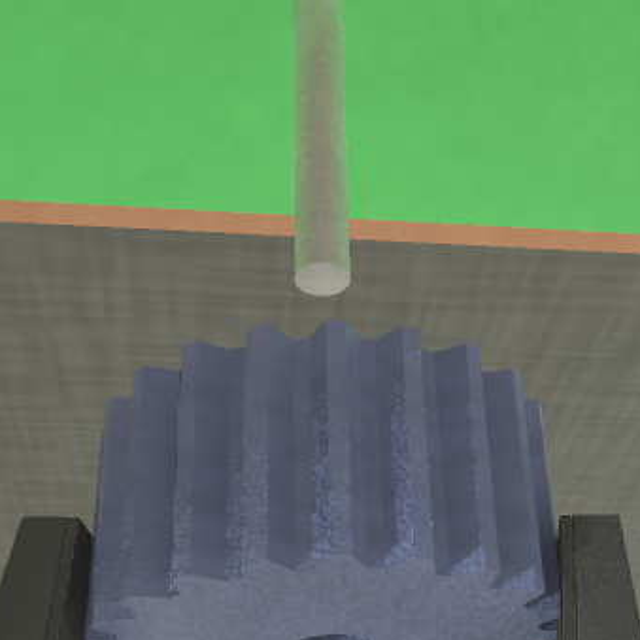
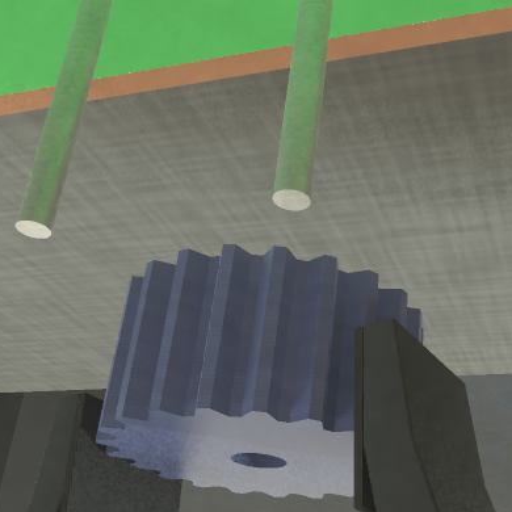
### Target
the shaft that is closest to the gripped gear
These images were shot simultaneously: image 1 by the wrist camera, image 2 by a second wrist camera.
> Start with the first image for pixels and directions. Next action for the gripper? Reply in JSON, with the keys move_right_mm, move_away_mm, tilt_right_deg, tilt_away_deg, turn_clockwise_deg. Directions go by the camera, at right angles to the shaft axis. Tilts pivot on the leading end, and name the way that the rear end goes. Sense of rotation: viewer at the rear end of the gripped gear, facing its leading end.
{"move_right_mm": -0.3, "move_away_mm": 0.4, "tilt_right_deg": 0, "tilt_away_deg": 0, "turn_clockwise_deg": 0}
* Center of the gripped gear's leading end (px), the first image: (328, 442)
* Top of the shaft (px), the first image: (322, 279)
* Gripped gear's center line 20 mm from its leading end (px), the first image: (331, 619)
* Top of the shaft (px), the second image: (291, 200)
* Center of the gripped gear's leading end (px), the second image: (276, 318)
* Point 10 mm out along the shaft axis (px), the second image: (285, 251)
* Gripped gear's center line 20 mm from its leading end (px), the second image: (261, 441)
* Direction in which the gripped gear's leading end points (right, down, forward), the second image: [0.07, -0.90, 0.43]
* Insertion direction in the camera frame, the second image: [0.07, -0.90, 0.43]
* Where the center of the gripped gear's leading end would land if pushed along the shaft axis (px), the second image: (291, 201)
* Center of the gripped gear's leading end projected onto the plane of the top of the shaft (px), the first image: (324, 277)
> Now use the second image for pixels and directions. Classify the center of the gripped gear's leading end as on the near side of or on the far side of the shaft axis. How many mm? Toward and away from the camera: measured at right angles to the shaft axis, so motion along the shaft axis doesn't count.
0 mm
